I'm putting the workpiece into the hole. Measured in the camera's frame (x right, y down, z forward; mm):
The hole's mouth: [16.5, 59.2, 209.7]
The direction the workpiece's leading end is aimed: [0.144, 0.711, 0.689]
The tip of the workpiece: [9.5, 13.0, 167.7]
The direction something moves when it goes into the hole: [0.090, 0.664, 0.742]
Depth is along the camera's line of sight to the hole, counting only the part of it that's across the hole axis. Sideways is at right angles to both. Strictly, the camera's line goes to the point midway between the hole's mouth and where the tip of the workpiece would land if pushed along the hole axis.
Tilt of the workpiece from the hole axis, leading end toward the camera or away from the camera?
Toward
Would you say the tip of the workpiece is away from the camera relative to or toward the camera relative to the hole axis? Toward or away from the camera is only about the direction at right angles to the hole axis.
Away
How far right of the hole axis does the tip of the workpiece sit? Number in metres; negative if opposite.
-0.0012
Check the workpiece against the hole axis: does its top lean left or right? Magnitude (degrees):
Left, 3°
